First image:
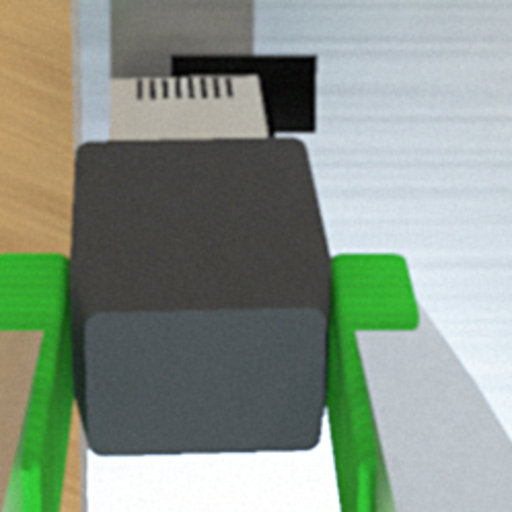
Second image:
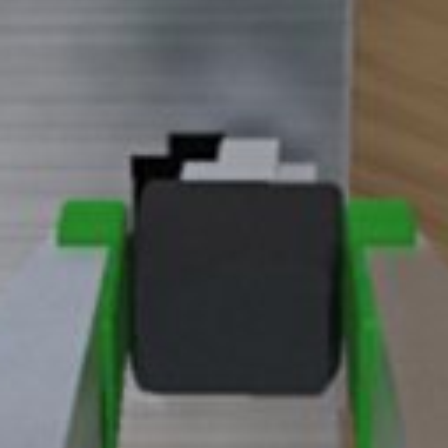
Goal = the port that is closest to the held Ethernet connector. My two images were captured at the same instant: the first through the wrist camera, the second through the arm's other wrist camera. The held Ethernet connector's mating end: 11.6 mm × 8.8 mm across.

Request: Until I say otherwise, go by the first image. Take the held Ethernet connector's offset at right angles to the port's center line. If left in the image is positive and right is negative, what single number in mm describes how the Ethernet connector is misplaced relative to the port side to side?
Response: +4.9 mm
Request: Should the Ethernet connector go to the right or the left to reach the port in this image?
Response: The right
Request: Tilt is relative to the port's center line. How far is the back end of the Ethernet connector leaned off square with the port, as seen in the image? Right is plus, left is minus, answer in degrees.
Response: 2°
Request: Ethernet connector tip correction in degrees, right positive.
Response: 2
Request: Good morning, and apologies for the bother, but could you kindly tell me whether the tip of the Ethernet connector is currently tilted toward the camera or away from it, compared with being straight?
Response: Toward
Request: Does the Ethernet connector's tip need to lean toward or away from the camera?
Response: It needs to lean away from the camera.
